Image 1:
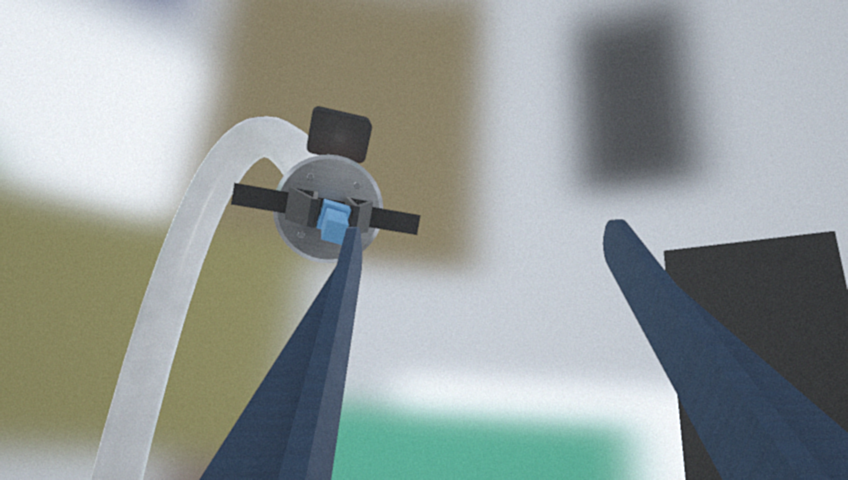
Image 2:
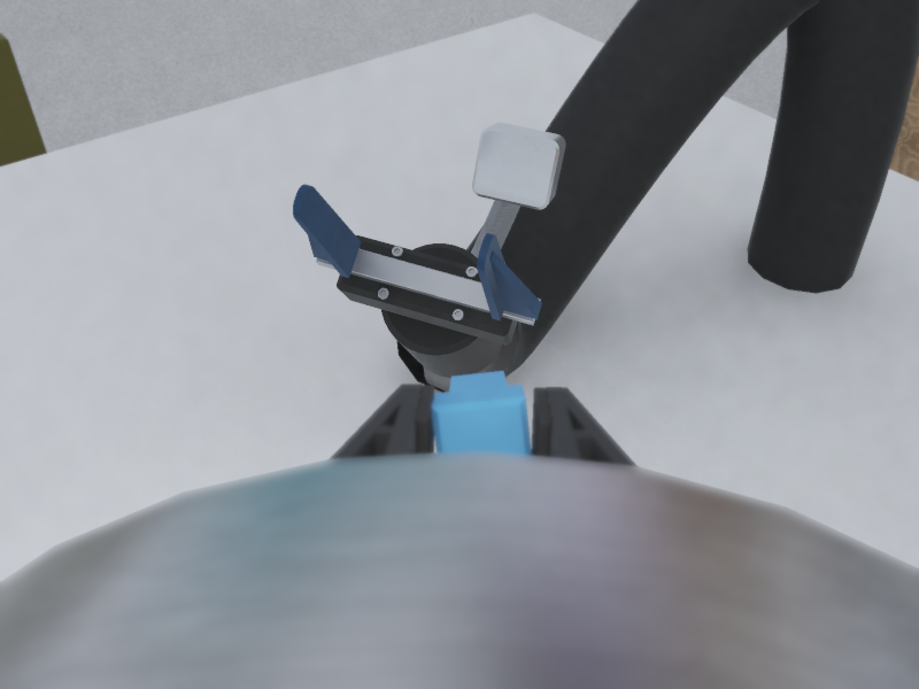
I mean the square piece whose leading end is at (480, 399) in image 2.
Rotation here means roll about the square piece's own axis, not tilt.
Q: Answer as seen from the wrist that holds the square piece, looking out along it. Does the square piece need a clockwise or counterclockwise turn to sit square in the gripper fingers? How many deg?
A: Clockwise, 7°

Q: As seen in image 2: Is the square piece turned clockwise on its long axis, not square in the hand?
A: No
